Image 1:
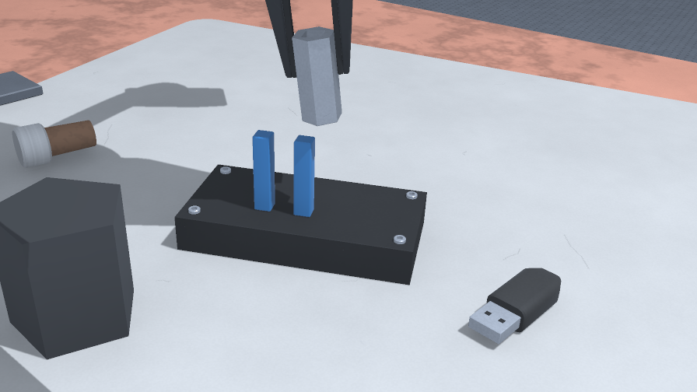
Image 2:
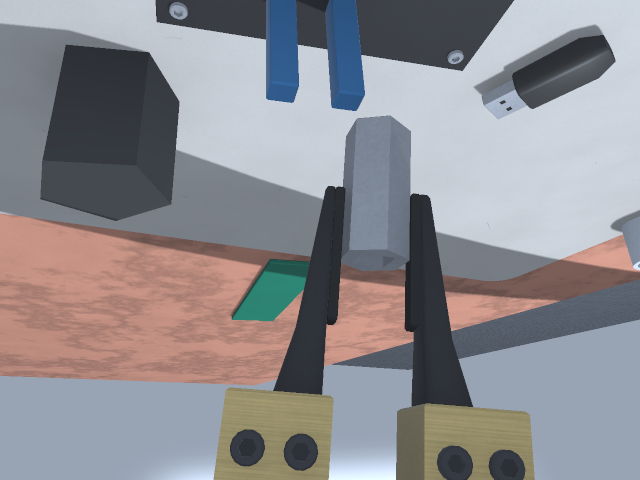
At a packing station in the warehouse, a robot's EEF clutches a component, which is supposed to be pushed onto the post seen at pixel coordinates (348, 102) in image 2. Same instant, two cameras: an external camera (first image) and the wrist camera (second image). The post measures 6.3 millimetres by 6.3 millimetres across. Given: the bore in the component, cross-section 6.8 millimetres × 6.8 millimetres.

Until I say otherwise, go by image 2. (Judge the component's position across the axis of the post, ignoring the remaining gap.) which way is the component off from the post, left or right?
right
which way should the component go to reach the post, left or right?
left
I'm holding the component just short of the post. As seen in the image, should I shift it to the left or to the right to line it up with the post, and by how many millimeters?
To the left, 6.0 mm
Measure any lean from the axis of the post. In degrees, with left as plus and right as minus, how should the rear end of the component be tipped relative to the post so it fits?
-7°
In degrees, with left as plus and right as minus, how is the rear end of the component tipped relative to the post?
+7°
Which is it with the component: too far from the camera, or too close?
Too far from the camera, 1.1 mm.
